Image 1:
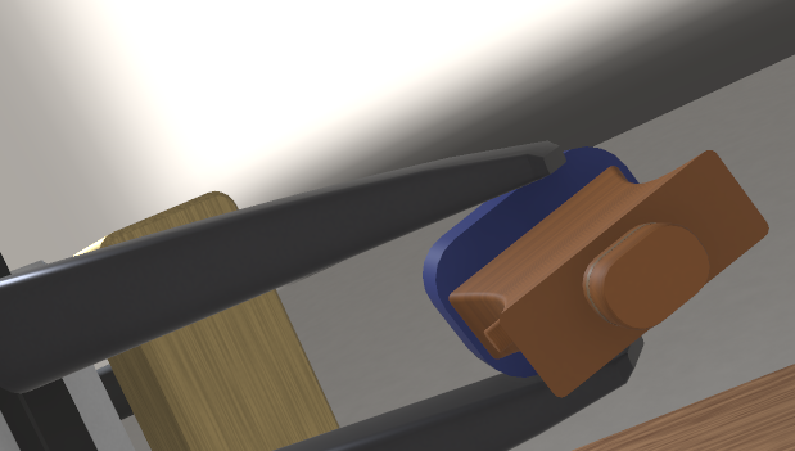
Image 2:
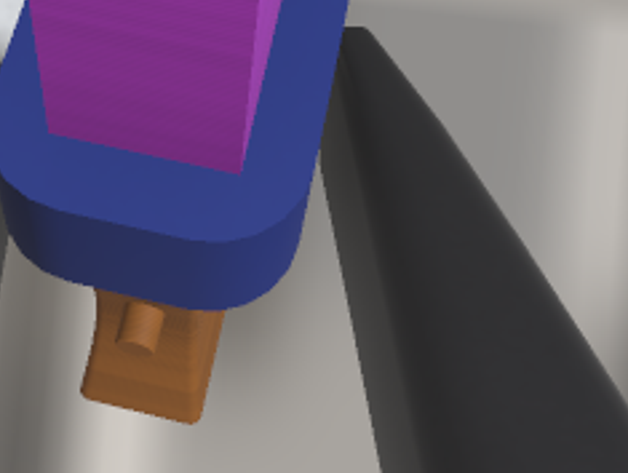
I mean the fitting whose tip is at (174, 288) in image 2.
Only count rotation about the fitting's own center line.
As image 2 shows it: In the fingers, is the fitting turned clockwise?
Yes
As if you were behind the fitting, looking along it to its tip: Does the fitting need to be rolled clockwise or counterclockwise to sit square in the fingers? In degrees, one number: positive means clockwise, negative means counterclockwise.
-14
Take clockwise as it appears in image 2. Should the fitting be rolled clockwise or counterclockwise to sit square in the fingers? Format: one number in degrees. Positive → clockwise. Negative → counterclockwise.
-14
